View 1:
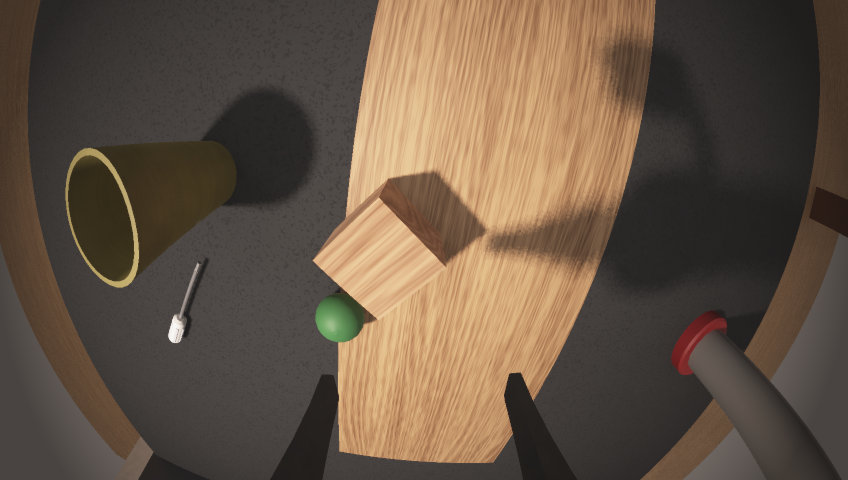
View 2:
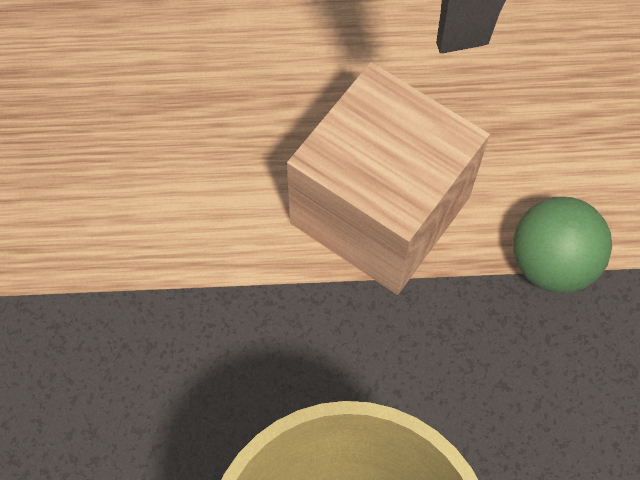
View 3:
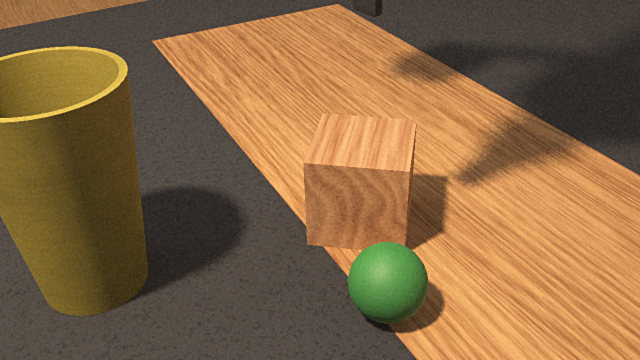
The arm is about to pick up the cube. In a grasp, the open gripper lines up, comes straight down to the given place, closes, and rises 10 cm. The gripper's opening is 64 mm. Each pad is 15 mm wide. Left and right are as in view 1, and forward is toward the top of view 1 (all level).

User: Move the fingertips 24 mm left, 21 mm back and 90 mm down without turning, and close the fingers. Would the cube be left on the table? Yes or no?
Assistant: Yes

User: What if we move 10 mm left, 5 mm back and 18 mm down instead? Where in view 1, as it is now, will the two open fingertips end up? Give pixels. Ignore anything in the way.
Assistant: (324, 361) and (473, 362)

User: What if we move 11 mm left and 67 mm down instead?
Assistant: (343, 293) and (459, 293)

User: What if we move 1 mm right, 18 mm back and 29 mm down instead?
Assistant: (356, 366) and (490, 365)
